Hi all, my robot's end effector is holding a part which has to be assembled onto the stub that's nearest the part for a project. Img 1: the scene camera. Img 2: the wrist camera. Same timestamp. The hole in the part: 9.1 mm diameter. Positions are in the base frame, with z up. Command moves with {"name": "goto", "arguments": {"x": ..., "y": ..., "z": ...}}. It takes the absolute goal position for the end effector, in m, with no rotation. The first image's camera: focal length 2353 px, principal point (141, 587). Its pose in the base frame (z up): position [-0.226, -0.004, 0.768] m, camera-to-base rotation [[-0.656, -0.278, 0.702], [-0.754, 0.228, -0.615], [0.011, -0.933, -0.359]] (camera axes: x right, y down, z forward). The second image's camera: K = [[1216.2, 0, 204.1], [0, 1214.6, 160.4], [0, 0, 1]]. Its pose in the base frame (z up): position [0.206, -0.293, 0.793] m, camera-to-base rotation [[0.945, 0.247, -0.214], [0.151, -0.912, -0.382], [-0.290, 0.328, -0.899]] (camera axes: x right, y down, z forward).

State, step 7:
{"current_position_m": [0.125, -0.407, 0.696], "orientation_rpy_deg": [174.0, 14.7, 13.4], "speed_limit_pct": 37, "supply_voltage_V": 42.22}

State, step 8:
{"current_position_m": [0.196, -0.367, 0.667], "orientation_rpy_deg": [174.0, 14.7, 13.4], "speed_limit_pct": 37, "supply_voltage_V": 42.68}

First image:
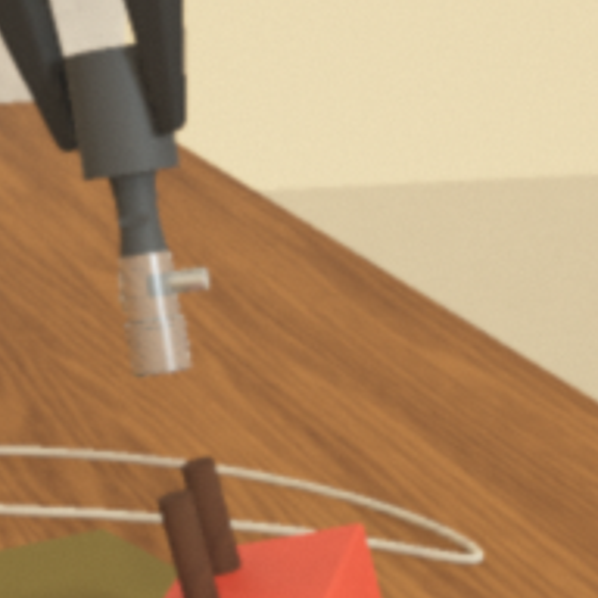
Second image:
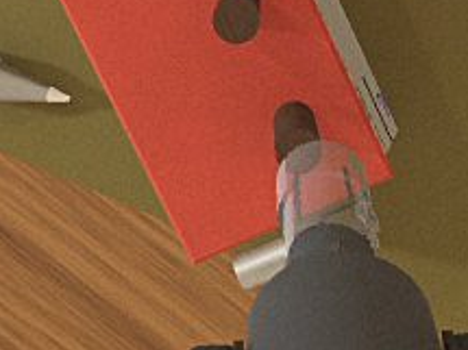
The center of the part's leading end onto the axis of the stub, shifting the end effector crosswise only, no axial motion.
{"name": "goto", "arguments": {"x": 0.193, "y": -0.368, "z": 0.668}}

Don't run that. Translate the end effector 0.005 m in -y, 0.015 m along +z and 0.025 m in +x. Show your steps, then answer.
Now at [0.196, -0.367, 0.667]
Move by [0.025, -0.005, 0.015]
x: 0.196 + 0.025 = 0.221
y: -0.367 - 0.005 = -0.372
z: 0.667 + 0.015 = 0.682
Final answer: {"name": "goto", "arguments": {"x": 0.221, "y": -0.372, "z": 0.682}}

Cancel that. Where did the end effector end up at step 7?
[0.125, -0.407, 0.696]
